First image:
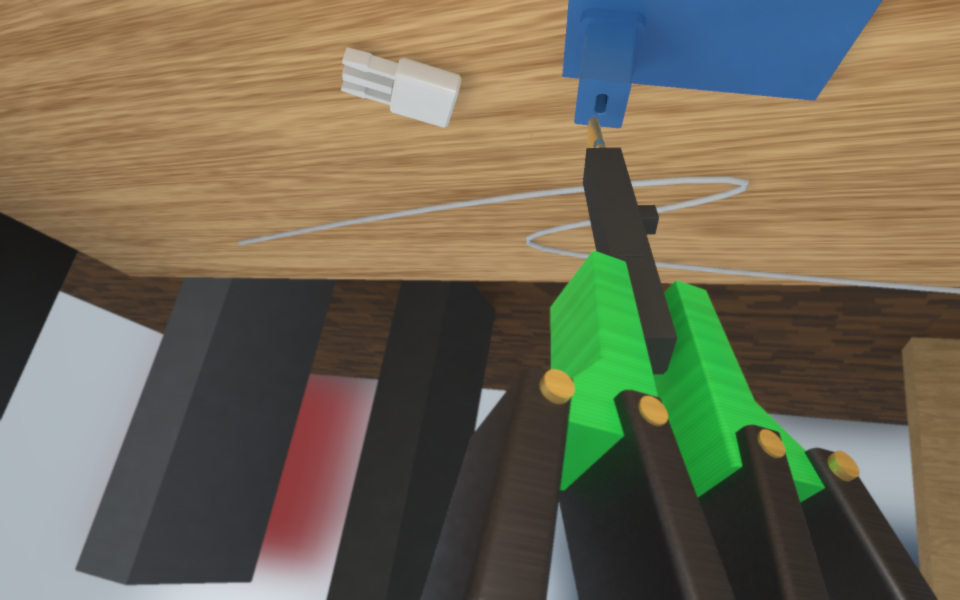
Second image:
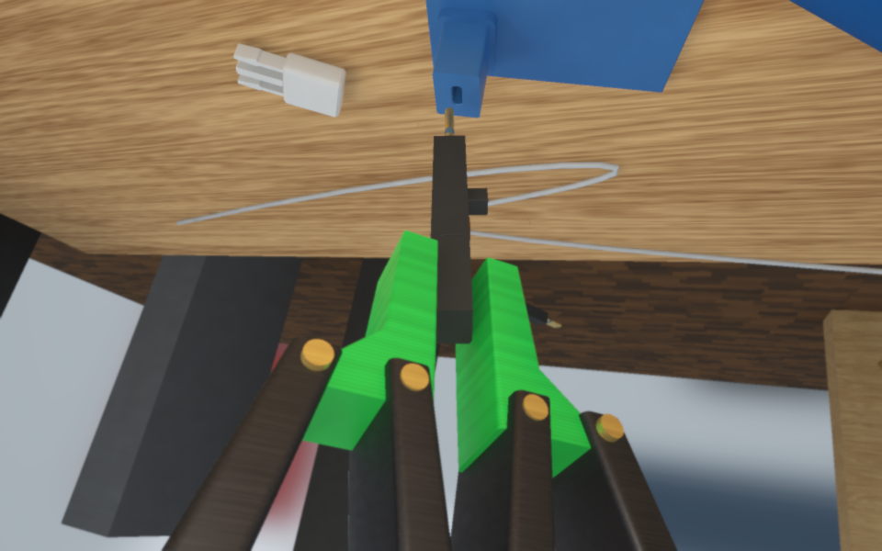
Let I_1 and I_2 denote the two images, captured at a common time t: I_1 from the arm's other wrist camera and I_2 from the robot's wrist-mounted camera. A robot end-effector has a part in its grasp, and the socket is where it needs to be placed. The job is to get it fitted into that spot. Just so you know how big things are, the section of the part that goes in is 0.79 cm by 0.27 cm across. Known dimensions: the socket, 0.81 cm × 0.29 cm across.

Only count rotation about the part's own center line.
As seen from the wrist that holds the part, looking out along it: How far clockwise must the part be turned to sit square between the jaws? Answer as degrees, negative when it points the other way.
25
